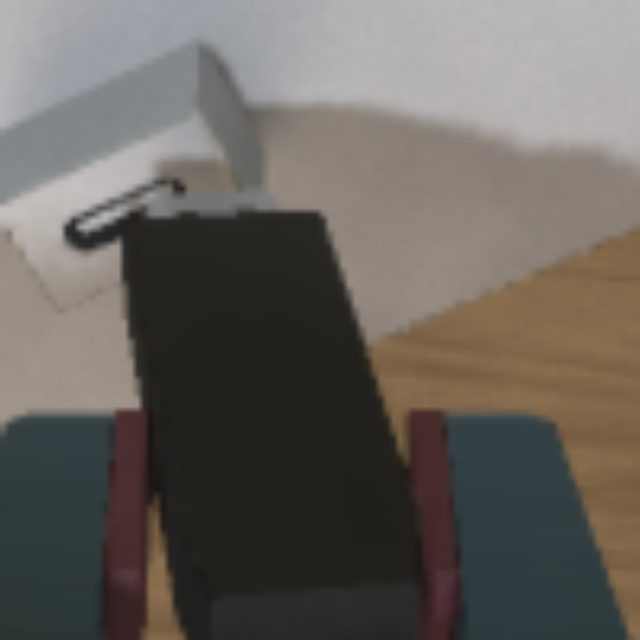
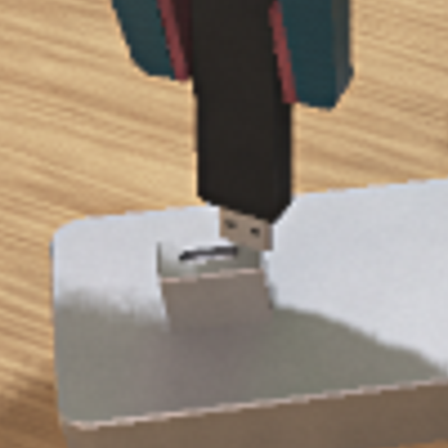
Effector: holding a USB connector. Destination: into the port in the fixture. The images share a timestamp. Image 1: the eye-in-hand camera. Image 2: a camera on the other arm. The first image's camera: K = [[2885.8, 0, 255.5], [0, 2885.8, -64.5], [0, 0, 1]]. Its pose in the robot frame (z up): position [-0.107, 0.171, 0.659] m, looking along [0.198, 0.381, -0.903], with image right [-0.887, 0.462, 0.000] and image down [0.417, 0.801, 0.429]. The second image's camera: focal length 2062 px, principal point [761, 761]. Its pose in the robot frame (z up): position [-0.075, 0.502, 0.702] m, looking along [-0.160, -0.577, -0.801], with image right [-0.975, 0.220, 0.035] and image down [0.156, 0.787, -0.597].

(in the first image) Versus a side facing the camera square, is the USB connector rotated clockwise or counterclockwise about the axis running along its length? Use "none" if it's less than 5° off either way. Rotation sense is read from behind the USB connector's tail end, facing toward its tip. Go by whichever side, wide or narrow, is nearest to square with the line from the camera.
Clockwise

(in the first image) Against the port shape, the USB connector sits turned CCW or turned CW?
CW

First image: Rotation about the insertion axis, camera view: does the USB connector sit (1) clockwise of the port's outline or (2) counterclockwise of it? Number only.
1

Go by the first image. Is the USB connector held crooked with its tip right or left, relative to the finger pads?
Left

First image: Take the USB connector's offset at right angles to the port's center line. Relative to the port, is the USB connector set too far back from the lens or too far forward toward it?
Too far forward toward the lens, 2.1 mm.

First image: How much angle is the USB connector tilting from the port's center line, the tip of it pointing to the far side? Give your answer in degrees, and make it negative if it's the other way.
5

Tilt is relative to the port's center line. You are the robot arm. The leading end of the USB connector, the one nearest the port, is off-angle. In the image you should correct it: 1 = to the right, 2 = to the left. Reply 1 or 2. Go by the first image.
1

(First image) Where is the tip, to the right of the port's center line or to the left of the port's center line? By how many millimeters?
Right, 5.4 mm

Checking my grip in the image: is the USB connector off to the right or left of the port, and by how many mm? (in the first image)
Right, 5.4 mm
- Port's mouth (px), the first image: [125, 215]
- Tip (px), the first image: [210, 208]
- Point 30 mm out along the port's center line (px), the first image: [102, 500]
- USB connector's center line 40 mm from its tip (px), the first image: [295, 556]
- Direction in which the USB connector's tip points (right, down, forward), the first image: [-0.12, -0.35, 0.93]
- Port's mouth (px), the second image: [209, 254]
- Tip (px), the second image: [246, 241]
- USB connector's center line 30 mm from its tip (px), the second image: [243, 58]
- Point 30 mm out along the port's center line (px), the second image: [169, 77]
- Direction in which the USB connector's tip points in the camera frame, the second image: [-0.17, 0.63, 0.76]
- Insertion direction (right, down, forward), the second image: [-0.04, 0.60, 0.80]
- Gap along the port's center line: 2.2 mm
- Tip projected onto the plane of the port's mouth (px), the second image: [249, 253]
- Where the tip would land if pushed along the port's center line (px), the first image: [211, 190]
